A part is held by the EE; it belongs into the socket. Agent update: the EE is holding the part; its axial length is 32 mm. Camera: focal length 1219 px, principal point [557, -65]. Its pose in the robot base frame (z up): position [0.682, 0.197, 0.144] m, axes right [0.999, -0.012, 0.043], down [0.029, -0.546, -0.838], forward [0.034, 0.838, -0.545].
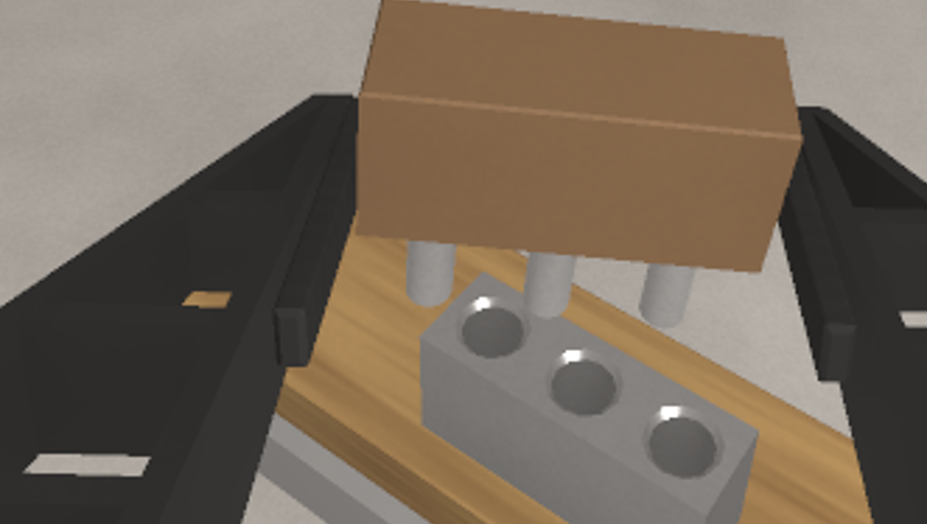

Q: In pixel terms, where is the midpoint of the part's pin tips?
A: [545, 298]
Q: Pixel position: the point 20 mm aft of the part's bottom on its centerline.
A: [567, 162]
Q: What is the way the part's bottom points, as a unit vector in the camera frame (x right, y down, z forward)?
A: [-0.11, 0.80, 0.59]
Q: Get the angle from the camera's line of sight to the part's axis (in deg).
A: 37.7 degrees
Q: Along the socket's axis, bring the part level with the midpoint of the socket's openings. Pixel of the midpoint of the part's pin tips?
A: [542, 363]
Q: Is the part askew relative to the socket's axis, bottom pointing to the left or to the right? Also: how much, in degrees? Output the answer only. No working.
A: Left, 3.8 degrees
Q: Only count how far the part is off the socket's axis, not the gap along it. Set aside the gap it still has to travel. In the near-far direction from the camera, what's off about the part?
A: It's too far from the camera.
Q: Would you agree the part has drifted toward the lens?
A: No
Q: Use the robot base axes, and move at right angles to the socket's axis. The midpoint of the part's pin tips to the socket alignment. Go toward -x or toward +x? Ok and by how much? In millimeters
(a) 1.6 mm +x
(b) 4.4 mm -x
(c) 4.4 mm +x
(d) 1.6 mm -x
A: c
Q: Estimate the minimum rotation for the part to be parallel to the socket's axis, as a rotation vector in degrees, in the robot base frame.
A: [-3, -4, 0]
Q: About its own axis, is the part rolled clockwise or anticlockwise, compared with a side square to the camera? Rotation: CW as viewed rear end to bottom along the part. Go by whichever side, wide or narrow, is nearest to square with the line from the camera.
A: Anticlockwise
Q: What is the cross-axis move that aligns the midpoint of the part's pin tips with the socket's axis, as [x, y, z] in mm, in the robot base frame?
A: [4.4, -2.2, 0.0]
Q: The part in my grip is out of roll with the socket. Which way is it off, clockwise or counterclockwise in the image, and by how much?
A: Counterclockwise, by 32.6°.
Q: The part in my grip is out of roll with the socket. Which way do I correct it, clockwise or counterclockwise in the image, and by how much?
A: Clockwise, by 32.6°.
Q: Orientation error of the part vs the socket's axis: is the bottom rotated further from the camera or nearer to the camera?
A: Further
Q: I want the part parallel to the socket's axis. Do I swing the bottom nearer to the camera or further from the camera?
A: Nearer
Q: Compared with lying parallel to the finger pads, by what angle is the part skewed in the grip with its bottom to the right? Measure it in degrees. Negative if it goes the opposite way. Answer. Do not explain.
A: -5.4
